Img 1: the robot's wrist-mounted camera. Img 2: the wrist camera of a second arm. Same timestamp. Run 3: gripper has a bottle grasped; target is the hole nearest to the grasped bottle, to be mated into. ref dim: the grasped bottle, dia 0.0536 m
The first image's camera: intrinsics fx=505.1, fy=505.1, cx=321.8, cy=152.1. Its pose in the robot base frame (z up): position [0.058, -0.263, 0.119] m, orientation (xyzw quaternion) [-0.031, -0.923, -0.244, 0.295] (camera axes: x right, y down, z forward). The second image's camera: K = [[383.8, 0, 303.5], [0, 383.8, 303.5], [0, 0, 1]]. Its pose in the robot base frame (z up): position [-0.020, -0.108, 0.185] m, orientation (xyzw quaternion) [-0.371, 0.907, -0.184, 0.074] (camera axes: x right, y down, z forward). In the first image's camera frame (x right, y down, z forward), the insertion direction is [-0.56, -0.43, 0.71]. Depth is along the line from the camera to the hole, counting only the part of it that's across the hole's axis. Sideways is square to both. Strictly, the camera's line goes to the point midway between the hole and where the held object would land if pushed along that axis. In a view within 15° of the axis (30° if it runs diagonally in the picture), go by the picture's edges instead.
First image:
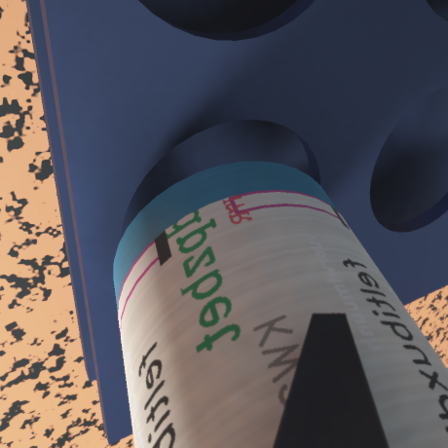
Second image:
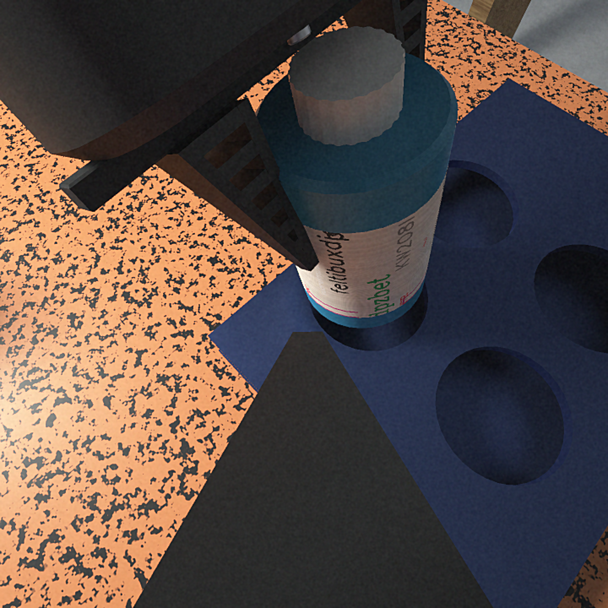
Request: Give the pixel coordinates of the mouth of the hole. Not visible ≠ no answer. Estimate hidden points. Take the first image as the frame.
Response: [231, 218]
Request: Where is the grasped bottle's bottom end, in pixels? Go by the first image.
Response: [230, 249]
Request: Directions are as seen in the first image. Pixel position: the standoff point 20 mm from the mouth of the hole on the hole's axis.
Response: [268, 262]
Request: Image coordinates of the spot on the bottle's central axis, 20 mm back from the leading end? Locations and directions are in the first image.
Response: [255, 311]
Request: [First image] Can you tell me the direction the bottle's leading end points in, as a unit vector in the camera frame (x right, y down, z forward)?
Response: [-0.40, -0.53, 0.75]
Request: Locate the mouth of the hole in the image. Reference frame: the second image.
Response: [368, 293]
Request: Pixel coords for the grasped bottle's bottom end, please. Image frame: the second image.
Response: [362, 275]
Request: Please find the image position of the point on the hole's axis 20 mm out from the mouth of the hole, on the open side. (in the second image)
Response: [375, 274]
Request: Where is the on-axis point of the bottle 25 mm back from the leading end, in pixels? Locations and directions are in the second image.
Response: [359, 243]
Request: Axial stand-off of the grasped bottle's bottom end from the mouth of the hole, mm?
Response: 11 mm
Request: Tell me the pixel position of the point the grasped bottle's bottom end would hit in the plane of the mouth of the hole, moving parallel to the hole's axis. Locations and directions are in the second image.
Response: [359, 285]
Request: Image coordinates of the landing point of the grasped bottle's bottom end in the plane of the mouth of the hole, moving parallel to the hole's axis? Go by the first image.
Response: [212, 224]
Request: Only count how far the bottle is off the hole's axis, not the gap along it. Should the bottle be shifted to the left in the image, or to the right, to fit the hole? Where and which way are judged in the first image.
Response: It should be shifted to the right.
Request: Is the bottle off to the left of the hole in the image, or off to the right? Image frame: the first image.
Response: It's off to the left.
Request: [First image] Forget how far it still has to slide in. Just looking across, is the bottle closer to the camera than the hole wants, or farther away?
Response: closer
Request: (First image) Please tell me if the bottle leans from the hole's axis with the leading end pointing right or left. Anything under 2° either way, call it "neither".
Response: Right
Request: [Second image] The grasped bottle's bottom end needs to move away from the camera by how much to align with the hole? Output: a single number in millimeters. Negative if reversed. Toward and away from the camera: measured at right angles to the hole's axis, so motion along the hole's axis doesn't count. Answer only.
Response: -2
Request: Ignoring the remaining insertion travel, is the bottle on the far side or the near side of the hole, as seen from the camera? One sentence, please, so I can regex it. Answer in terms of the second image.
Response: It is on the far side.
